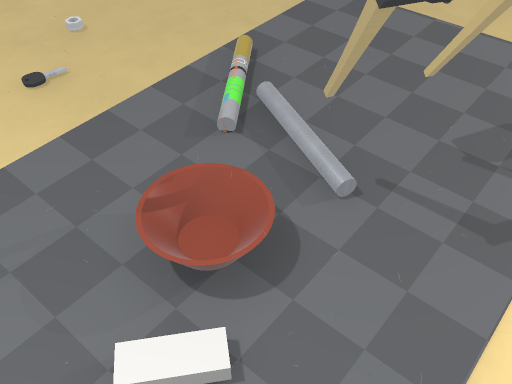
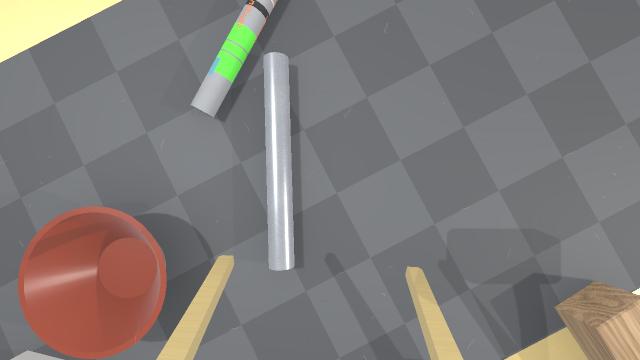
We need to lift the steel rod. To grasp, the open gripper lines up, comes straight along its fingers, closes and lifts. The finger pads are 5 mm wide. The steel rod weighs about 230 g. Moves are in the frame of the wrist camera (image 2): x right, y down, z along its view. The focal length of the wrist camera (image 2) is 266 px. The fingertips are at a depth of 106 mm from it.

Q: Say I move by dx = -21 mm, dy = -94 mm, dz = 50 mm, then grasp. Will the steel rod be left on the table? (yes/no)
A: yes

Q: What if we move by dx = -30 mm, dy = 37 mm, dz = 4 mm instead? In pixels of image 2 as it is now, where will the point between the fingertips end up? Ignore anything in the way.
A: (246, 352)

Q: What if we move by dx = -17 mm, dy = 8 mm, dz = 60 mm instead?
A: (292, 247)

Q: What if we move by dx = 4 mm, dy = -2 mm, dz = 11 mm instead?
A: (328, 252)

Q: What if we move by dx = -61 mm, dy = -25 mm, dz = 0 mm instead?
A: (167, 202)
